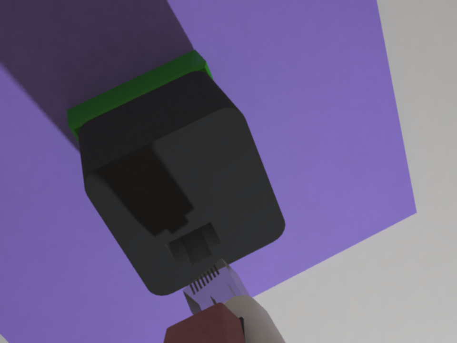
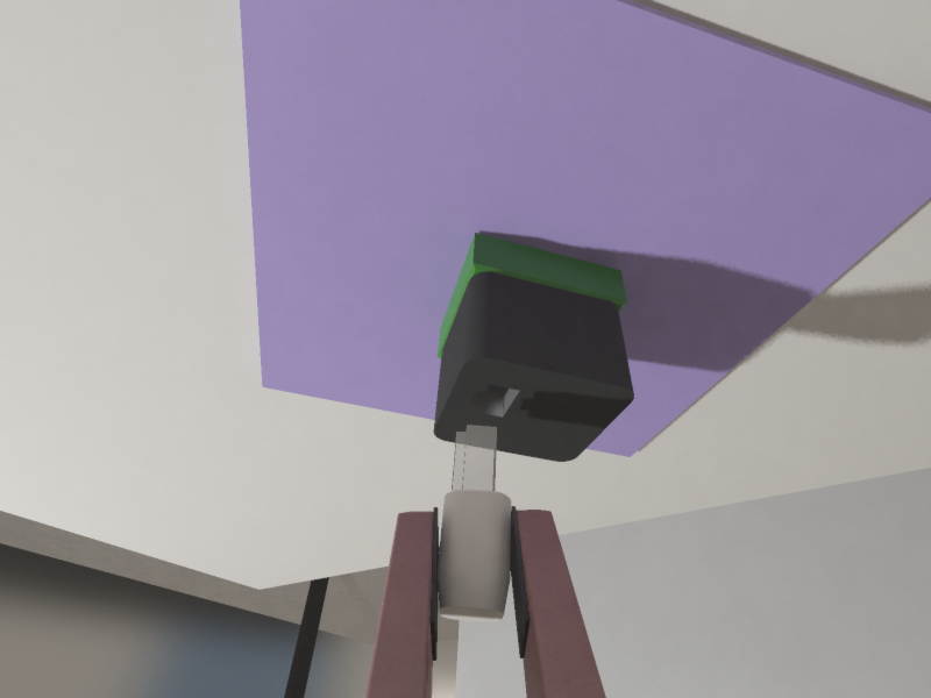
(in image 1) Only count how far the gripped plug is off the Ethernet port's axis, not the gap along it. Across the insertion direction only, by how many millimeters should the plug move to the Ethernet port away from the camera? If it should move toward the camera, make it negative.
-4 mm

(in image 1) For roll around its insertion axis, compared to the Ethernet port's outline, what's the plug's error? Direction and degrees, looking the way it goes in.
Counterclockwise 15°

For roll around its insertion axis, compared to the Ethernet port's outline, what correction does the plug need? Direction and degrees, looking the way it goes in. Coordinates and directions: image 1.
Clockwise 15°
